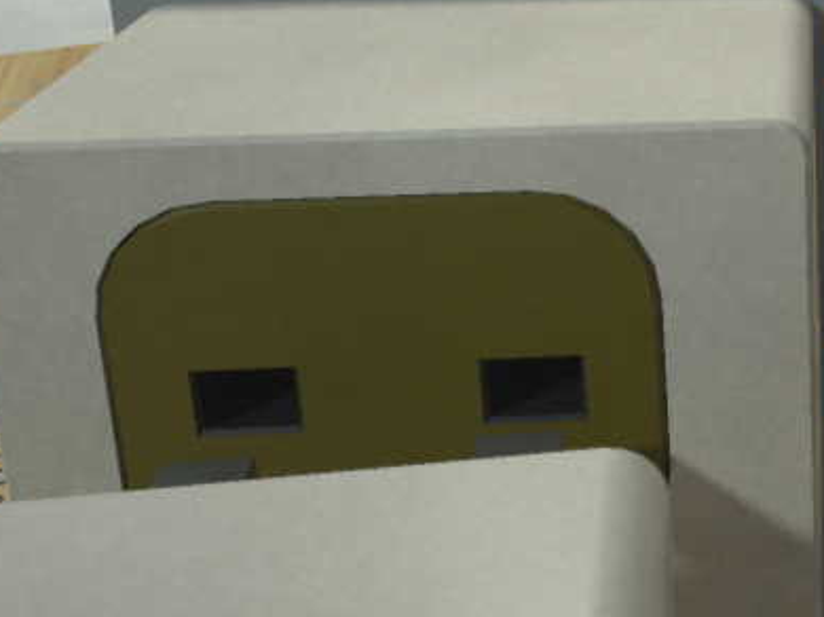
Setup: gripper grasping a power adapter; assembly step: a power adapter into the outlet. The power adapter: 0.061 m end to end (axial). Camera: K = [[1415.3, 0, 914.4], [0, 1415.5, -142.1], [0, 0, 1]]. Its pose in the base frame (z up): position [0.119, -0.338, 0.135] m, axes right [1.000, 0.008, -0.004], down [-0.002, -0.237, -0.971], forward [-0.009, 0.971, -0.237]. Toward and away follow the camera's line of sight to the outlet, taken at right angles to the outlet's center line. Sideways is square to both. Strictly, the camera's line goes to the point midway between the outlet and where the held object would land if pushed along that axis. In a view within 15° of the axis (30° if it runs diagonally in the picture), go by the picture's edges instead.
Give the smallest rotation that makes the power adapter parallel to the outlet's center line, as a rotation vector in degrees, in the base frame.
[0, 0, -5]
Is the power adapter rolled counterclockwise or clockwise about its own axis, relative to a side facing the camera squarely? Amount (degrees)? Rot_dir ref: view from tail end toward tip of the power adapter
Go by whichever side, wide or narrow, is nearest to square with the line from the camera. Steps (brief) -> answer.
Across its tip, its midline runs from x=168, y=483 to x=564, y=447
Square to the camera, that would run from x=174, y=421 to x=556, y=506
So it's rolled about 21° counterclockwise
Final answer: Counterclockwise, 21 degrees
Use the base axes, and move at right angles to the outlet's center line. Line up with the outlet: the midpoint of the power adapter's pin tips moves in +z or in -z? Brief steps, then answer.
Move right ≈ -0.8 mm, along [0.89, 0.07, -0.45]
Move away from the camera ≈ -1.7 mm, along [-0.45, -0.03, -0.89]
z: -0.8 × -0.45 + -1.7 × -0.89 = 1.9 mm
Final answer: +z
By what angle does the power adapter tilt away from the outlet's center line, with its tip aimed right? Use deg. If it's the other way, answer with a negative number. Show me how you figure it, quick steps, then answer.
Tip at x=370, y=465
10 mm back along its center line: x=337, y=561
If it were straight, that would be at x=325, y=561
The difference has a component of 10.8 px right
At about 15.01 px/mm, that's 10.8 / 15.01 = 0.7 mm
Its tail end leans asin(0.7 / 10) = 4° that way, so its tip points left
Final answer: -4
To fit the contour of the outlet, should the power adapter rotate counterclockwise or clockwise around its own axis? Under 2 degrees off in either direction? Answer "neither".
neither
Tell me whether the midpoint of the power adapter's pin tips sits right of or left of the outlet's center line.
Right
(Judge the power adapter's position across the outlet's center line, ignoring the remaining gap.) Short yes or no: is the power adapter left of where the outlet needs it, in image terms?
No
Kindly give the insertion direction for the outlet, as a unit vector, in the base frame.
[-0.07, 1.00, 0.00]
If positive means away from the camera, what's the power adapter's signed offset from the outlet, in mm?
+1.7 mm
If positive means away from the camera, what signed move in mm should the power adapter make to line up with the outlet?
-1.7 mm
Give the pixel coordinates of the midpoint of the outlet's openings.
x=391, y=396
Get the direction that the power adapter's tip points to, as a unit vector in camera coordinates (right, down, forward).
[-0.14, -0.24, 0.96]
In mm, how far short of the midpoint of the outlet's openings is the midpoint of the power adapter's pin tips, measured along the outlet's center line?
5.8 mm
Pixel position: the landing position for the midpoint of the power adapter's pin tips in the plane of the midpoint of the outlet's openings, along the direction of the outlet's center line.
x=393, y=417
